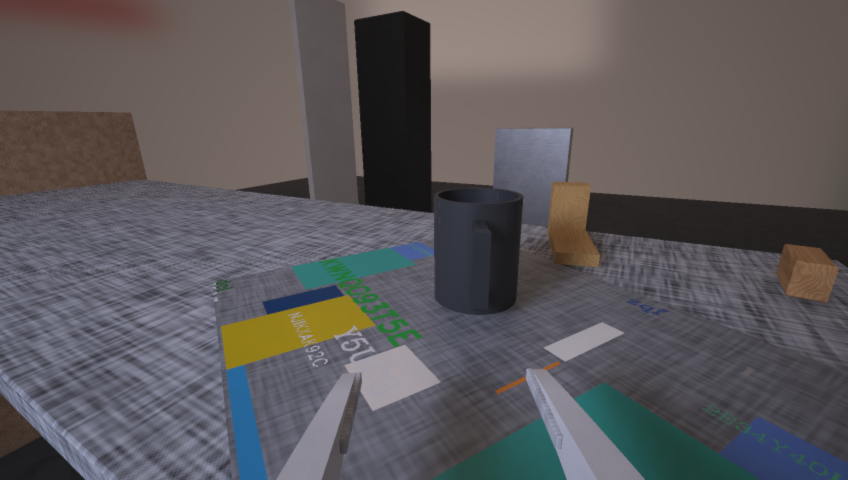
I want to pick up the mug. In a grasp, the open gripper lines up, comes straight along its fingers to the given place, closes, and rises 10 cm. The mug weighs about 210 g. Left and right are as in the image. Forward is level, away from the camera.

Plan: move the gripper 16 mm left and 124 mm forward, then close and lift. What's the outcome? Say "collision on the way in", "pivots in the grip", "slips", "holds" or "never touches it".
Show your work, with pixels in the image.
Open fingertips: [367, 273] and [464, 271]
Their height above the table: 40 mm
Way in: a finger hits the mug at [477, 280].
Answer: collision on the way in

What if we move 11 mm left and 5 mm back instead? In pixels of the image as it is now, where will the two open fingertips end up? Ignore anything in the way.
[335, 384] and [503, 380]

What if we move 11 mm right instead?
[385, 376] and [549, 373]

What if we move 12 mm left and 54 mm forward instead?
[355, 318] and [481, 315]
